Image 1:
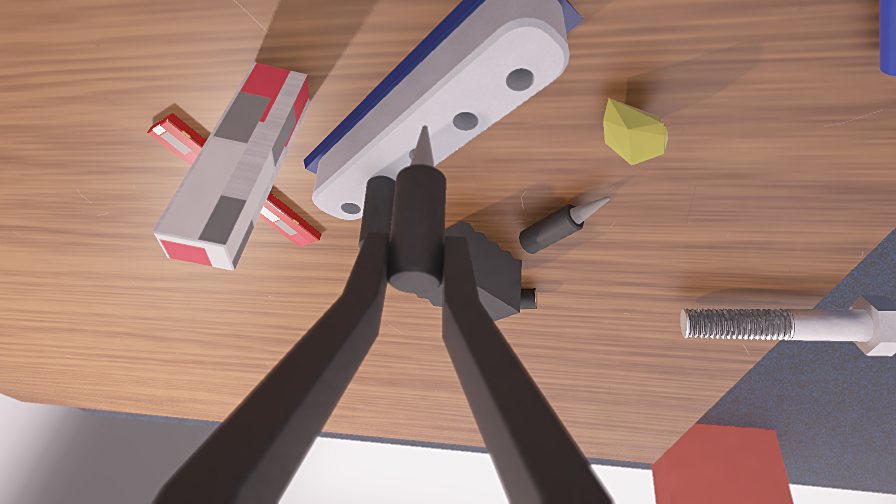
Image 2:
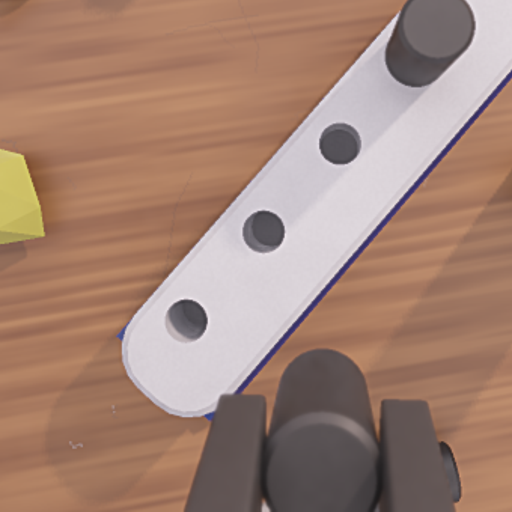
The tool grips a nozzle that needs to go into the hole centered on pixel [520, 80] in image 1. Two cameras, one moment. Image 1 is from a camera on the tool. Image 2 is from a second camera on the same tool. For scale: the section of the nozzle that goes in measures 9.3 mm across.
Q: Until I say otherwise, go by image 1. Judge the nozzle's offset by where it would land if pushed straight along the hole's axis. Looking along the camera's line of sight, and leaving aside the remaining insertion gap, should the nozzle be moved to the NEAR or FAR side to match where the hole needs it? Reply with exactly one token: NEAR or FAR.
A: FAR
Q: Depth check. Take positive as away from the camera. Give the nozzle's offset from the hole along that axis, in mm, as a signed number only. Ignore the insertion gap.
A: -5
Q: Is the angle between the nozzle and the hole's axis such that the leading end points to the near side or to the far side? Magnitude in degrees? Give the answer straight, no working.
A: 0°
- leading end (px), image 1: [425, 127]
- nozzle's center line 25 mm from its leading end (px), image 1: [420, 188]
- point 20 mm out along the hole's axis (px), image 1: [523, 120]
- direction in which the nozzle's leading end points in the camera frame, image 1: [0.03, -0.86, 0.50]
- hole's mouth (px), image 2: [186, 321]
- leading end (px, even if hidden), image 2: [323, 361]
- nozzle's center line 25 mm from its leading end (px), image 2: [322, 399]
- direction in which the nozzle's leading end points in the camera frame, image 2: [0.02, 0.07, 1.00]
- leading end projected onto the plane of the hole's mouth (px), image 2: [324, 333]
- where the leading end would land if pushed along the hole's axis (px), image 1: [428, 70]
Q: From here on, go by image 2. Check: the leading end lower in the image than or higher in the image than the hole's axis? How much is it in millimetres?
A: lower, 3 mm
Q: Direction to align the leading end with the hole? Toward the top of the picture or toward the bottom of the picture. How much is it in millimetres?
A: up, 3 mm
